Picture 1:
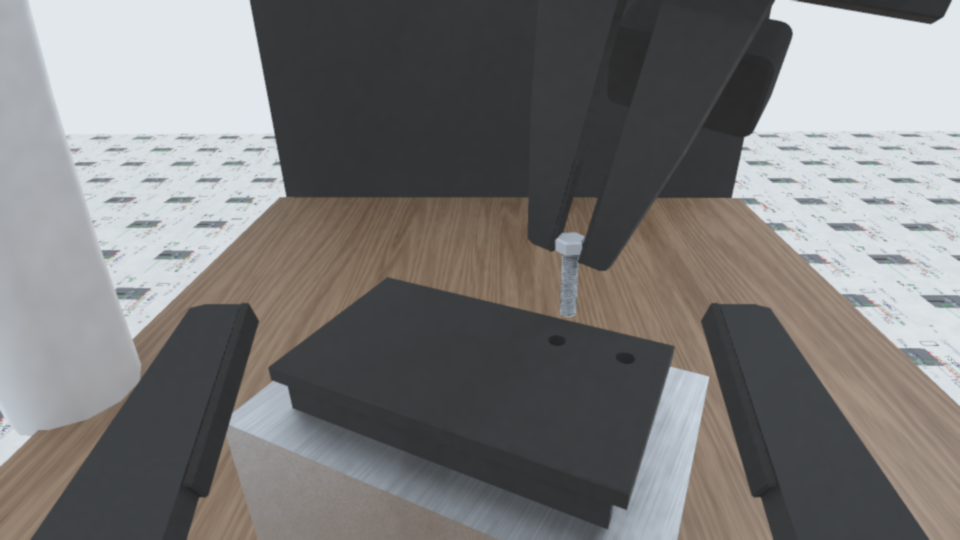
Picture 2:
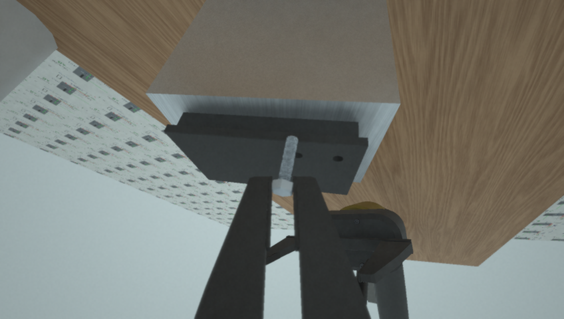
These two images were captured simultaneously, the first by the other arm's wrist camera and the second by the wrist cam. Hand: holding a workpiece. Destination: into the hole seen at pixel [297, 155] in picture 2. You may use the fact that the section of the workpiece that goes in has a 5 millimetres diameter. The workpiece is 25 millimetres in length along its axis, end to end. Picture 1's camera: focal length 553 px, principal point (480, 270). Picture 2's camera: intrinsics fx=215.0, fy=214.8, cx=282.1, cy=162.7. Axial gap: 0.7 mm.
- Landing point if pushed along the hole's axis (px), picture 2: (292, 137)
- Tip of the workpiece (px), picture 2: (292, 139)
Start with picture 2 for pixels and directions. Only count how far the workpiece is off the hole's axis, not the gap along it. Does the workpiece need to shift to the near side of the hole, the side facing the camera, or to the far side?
far
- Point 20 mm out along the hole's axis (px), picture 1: (560, 279)
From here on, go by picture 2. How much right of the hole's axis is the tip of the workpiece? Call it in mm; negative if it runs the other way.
-3
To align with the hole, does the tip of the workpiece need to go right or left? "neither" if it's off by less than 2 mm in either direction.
Right
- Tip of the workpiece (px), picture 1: (567, 313)
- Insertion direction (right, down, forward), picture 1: [0.01, 0.88, 0.47]
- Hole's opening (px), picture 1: (557, 340)
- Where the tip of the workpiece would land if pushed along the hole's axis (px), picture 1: (567, 314)
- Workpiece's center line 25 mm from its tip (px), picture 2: (281, 192)
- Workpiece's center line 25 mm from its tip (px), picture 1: (571, 238)
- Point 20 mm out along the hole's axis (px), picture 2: (291, 193)
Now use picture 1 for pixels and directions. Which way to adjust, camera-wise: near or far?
Near.
